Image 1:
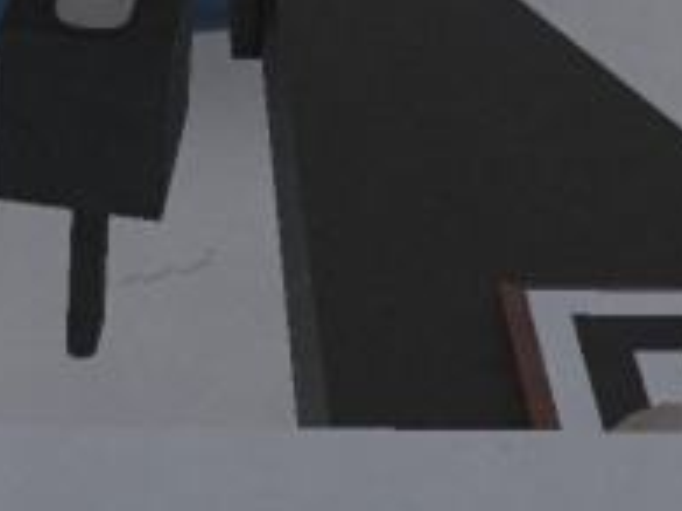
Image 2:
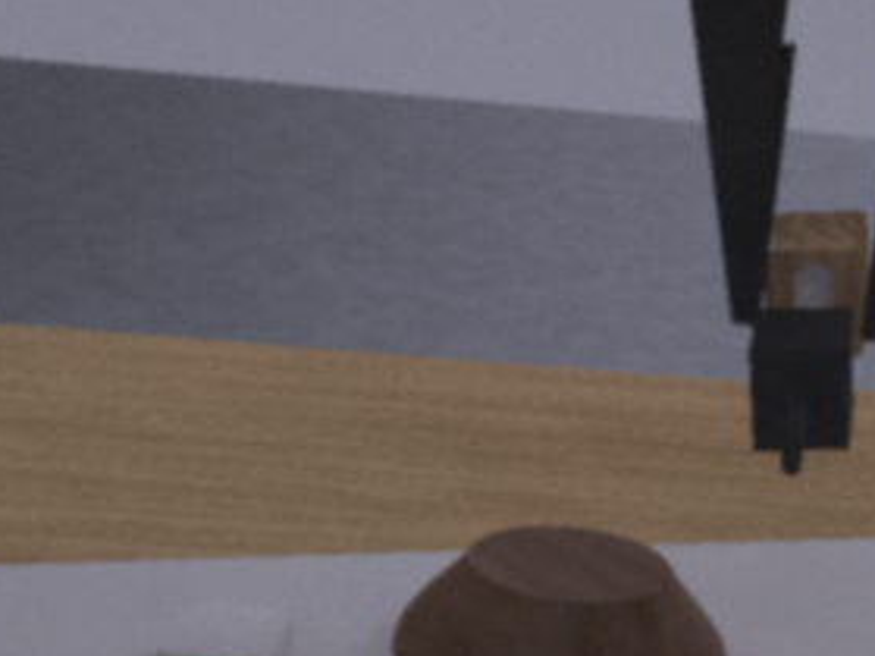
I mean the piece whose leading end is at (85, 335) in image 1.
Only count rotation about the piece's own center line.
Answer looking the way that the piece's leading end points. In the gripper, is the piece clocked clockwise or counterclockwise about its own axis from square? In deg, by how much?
clockwise, 9 degrees
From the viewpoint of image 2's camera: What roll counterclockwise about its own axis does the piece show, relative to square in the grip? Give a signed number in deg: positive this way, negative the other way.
9
